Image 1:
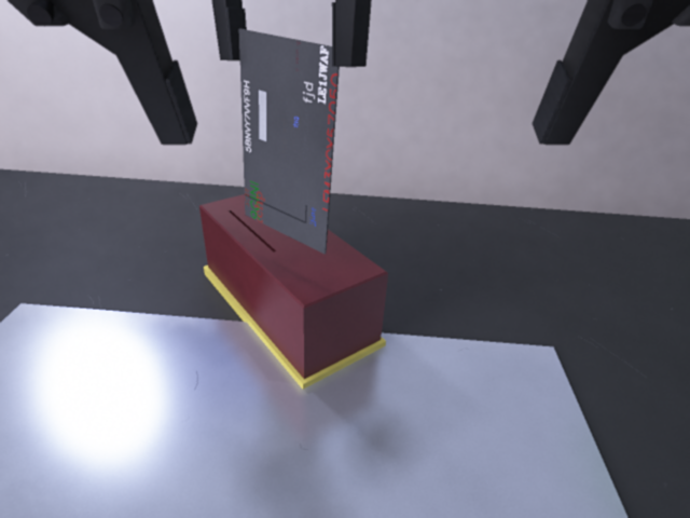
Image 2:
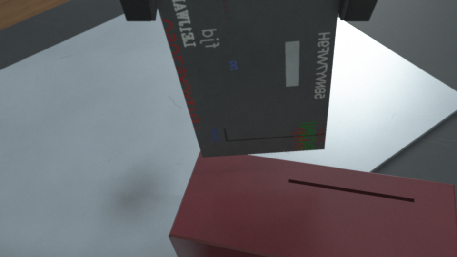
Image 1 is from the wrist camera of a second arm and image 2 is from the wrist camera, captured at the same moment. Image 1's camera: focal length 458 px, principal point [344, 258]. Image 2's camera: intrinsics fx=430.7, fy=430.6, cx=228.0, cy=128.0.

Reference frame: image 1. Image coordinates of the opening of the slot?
[250, 229]
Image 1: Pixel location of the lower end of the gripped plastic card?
[283, 233]
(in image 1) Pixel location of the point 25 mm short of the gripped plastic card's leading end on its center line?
[283, 185]
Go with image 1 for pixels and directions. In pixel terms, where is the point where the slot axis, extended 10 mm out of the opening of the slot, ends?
[249, 213]
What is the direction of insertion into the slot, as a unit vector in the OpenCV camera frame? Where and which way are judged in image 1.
[-0.04, 0.84, 0.55]
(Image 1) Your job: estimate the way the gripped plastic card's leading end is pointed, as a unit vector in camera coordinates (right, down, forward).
[-0.08, 0.85, 0.52]
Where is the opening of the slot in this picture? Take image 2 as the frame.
[349, 190]
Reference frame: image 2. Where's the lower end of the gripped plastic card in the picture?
[262, 152]
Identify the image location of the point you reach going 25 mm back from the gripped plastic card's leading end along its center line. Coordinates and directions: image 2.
[259, 117]
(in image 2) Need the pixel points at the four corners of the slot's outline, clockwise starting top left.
[290, 179], [413, 198], [413, 202], [289, 182]
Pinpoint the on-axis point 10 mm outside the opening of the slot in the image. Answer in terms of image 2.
[351, 178]
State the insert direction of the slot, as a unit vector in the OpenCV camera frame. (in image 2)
[0.11, 0.64, 0.76]
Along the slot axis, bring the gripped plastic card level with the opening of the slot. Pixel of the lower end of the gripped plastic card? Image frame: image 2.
[264, 174]
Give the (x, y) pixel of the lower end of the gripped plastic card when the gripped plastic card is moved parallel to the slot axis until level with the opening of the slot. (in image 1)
[284, 262]
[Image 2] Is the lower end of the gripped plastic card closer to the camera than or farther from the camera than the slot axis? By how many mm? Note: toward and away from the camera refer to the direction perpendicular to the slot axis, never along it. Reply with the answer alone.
5 mm farther
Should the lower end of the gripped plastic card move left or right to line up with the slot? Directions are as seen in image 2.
right
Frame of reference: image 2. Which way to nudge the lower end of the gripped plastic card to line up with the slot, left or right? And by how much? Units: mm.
39 mm right
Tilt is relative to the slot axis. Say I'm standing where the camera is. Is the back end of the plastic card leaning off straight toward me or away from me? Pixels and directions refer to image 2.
Toward
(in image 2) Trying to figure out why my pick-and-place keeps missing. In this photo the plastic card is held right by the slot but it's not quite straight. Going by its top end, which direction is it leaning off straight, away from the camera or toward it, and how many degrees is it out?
Toward the camera, 3°
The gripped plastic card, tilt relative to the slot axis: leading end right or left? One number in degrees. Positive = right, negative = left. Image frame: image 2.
0
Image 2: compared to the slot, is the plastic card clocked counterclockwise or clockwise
counterclockwise
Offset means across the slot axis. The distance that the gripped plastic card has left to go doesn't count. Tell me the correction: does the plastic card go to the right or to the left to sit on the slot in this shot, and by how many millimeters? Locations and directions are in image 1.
To the left, 17 millimeters
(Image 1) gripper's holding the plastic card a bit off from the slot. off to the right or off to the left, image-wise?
to the right
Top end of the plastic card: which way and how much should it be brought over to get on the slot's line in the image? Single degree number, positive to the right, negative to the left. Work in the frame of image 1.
-3°
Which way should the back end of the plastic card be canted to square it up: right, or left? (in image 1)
It should be canted left.
